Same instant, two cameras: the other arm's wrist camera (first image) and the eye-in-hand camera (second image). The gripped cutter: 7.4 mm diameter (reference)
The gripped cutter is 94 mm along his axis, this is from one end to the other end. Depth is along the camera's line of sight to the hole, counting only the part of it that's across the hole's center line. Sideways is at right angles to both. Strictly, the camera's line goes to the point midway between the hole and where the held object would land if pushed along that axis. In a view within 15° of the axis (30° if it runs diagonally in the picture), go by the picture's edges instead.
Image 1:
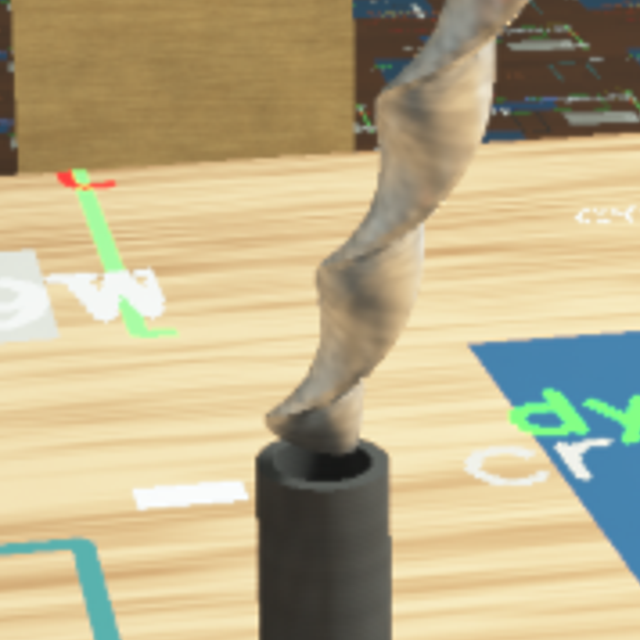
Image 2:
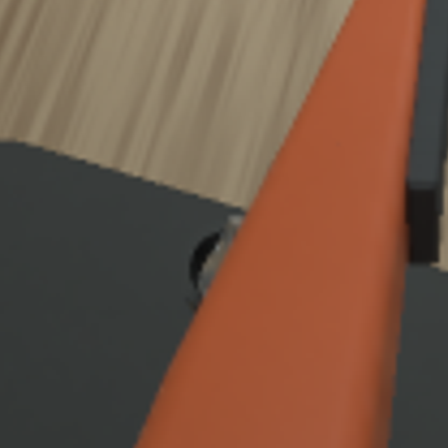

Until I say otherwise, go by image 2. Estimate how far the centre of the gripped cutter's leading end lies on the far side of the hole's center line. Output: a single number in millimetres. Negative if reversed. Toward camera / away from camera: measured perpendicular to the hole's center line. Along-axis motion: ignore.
-1
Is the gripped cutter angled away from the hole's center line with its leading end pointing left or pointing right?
left
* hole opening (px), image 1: (322, 460)
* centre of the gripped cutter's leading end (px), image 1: (310, 432)
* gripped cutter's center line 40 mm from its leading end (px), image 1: (442, 82)
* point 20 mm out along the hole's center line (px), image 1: (318, 211)
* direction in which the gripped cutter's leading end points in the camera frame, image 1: [-0.15, 0.72, 0.68]
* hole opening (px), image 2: (222, 264)
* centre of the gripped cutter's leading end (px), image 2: (219, 266)
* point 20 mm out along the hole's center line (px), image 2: (194, 203)
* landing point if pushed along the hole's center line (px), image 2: (222, 273)
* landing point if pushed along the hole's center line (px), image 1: (310, 463)
